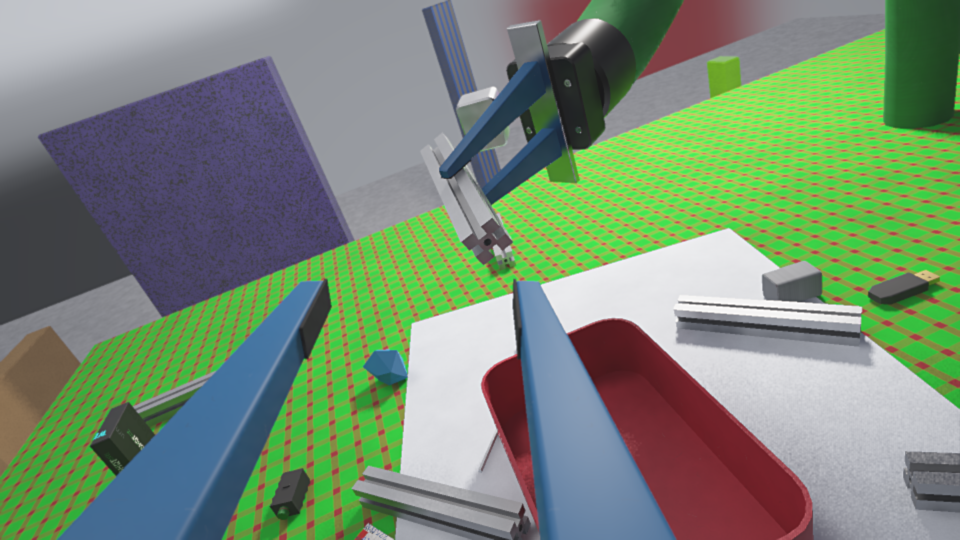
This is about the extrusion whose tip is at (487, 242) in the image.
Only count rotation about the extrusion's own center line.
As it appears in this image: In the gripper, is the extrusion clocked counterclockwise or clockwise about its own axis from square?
counterclockwise
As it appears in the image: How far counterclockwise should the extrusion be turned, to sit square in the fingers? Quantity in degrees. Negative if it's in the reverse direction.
-18
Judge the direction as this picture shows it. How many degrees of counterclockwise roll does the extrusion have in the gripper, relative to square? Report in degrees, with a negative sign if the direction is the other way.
18
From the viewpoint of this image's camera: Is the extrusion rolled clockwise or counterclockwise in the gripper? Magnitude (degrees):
18° counterclockwise
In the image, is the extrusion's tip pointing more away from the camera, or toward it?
toward
